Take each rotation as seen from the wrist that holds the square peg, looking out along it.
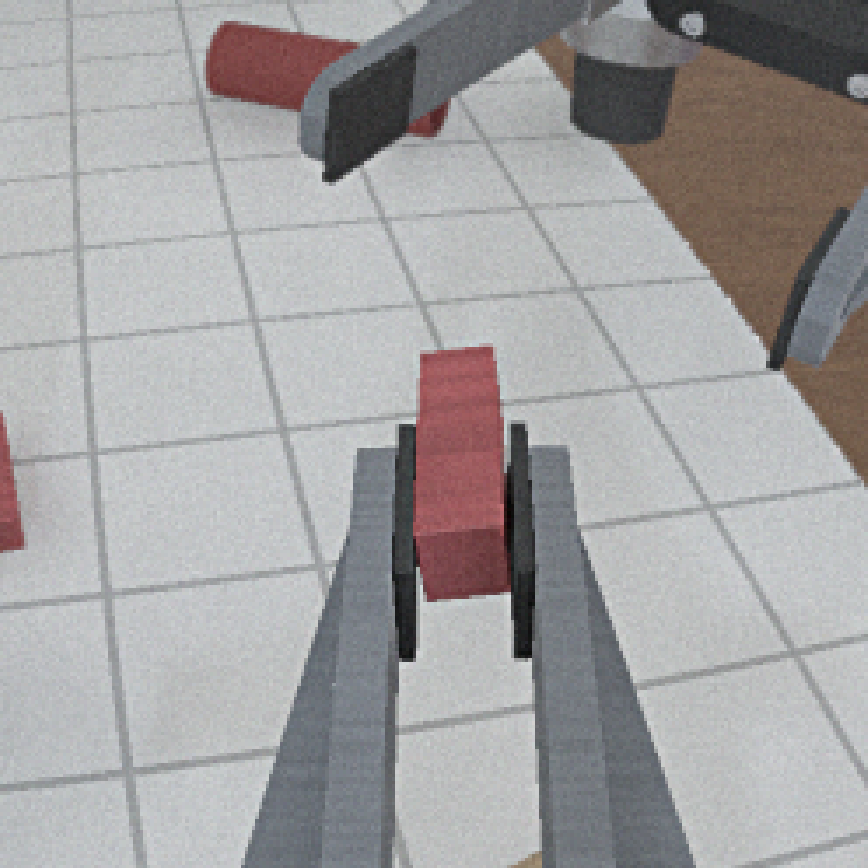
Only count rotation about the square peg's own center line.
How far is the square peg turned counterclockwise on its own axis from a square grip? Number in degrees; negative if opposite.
+7
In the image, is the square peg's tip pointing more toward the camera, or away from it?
Away
